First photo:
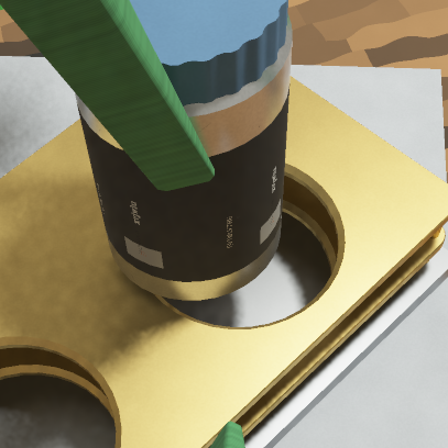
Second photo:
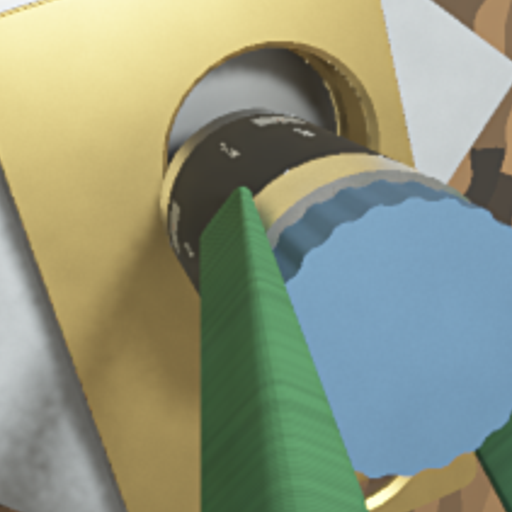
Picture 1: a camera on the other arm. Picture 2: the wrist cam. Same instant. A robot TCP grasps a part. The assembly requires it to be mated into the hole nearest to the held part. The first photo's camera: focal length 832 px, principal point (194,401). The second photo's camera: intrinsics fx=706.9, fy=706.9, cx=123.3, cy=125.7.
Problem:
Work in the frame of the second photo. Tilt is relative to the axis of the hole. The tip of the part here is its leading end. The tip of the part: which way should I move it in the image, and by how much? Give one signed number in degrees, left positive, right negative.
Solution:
3°
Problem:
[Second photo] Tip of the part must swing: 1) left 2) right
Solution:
1
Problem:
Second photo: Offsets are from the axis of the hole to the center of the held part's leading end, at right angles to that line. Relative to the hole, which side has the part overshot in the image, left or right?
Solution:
Left
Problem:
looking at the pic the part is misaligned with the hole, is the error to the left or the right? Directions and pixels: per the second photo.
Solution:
to the left
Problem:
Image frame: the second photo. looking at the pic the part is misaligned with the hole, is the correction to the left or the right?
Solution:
to the right
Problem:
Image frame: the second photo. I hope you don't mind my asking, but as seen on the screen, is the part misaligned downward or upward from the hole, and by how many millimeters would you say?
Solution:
Downward, 12.7 mm
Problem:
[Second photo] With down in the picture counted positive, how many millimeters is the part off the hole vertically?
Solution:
12.7 mm
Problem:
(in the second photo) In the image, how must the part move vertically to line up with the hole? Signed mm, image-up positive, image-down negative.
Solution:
+12.7 mm
